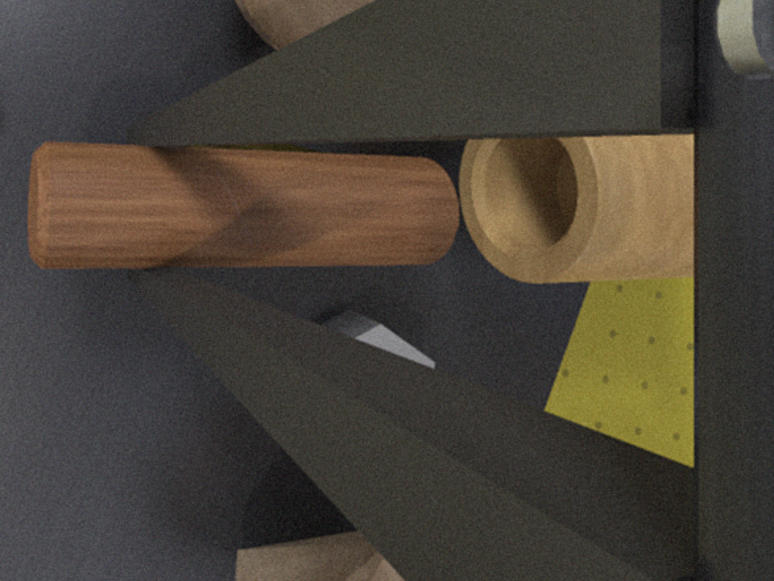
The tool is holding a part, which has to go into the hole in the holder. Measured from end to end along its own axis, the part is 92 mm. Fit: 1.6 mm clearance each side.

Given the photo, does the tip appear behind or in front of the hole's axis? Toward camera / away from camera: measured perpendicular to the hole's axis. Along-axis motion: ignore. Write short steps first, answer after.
Tip at (425, 210), hole at (518, 188)
Gap along the axis ≈ 18.9 mm
Pushed straight in, it lands at (498, 209)
Its miss has a component of 22.0 px away from the viewer
Scale that way ≈ 3.1 px/mm
Offset = 22.0 / 3.1 = 7.1 mm
So: behind
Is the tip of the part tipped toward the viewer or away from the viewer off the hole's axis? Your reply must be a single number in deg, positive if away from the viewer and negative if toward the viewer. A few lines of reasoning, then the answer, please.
Tip at (425, 210)
50 mm back along its center line: (229, 207)
If it were straight, that would be at (220, 214)
The difference has a component of 7.4 px toward the viewer
At about 1.27 px/mm, that's 7.4 / 1.27 = 5.8 mm
Its back end leans asin(5.8 / 50) = 7° that way, so its tip points away from the viewer
So: +7
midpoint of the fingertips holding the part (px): (133, 202)
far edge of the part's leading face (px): (396, 210)
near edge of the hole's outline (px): (569, 186)
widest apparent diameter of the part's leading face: 89 px
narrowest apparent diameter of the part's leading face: 62 px
